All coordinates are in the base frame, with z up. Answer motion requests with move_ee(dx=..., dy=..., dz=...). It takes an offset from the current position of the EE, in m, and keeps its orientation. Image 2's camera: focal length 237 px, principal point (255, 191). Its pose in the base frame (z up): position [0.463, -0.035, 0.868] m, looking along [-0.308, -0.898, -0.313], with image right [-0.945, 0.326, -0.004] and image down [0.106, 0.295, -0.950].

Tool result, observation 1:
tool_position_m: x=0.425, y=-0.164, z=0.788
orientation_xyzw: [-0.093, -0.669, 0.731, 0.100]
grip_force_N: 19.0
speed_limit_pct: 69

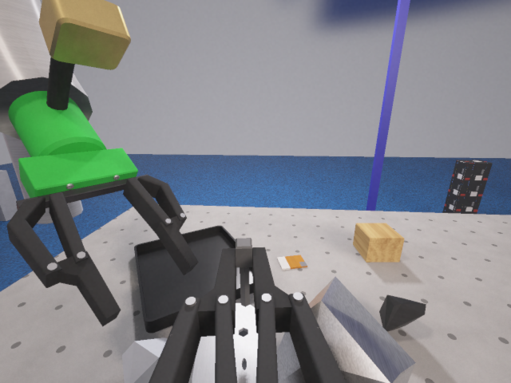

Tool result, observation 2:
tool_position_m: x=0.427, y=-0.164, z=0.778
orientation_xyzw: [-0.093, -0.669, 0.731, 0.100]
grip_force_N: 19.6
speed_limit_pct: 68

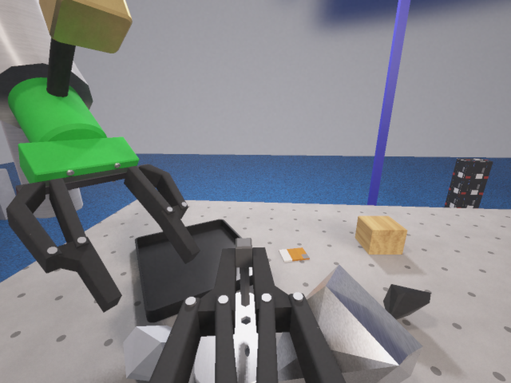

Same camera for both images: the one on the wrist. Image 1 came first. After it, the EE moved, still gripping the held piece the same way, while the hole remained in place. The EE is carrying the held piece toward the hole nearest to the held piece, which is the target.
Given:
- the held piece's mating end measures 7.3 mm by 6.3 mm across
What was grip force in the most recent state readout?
19.6 N
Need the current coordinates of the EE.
x=0.427, y=-0.164, z=0.778
